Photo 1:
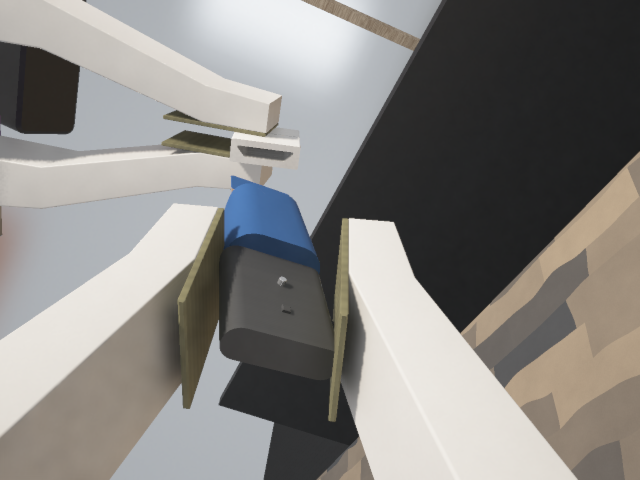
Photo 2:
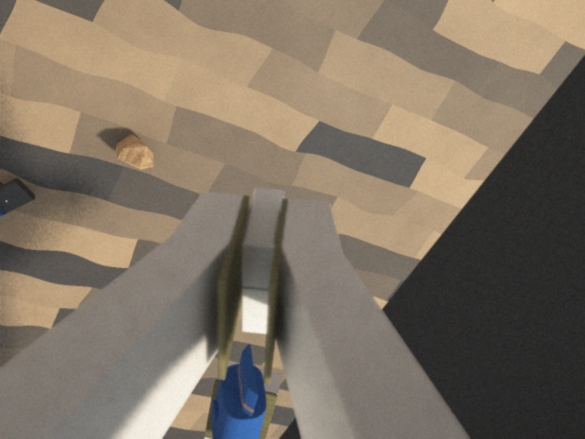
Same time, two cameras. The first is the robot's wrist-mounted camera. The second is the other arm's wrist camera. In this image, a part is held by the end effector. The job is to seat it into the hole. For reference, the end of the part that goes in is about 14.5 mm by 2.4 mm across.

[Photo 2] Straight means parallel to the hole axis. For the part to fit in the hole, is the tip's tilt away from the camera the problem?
No
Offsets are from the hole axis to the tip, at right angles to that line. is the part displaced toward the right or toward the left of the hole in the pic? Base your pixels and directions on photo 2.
toward the left
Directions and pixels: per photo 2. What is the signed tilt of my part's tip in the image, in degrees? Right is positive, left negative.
7°
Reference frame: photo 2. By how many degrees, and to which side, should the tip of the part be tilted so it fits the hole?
7° to the left
